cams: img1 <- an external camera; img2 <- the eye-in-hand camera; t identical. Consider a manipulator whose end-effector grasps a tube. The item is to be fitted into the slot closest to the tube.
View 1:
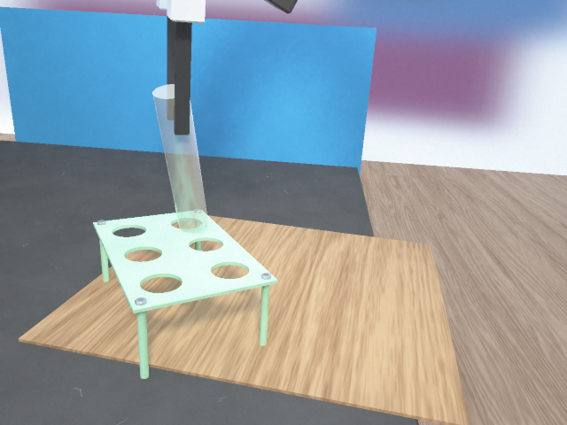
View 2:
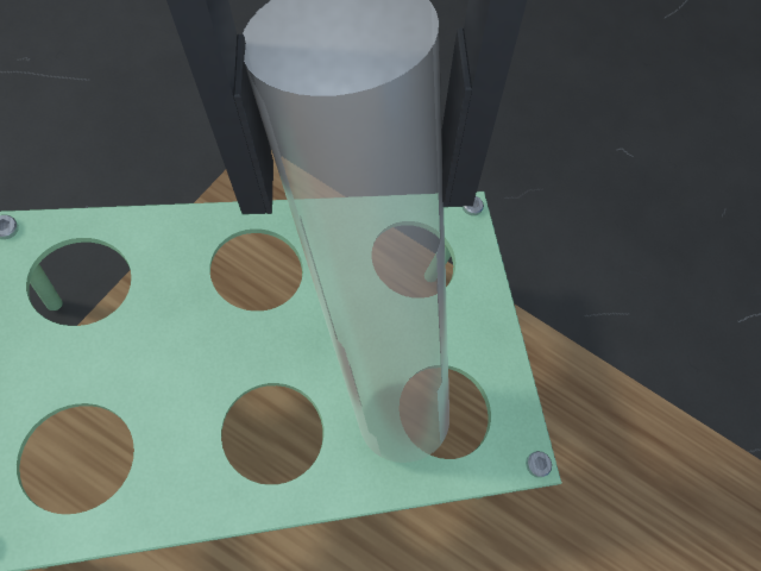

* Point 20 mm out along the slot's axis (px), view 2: [469, 389]
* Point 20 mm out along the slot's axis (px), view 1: [186, 199]
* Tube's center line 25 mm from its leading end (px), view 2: [396, 374]
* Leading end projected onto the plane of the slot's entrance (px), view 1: [193, 228]
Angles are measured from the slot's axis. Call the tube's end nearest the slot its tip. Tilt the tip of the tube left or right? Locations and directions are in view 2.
Left
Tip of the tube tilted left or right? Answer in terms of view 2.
Right
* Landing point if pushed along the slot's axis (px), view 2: [401, 423]
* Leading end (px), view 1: [193, 224]
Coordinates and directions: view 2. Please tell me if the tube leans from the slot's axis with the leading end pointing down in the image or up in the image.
Down
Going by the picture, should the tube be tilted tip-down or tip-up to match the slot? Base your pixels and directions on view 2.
tip-up
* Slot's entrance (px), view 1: [186, 223]
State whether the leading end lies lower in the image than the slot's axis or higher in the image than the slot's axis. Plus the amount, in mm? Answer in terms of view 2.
3.8 mm lower
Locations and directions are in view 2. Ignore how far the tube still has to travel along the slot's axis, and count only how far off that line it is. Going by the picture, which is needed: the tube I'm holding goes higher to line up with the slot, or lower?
higher
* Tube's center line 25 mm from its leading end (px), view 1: [189, 198]
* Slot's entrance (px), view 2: [445, 410]
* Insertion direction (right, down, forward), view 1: [-0.06, 0.94, 0.34]
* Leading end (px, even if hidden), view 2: [404, 420]
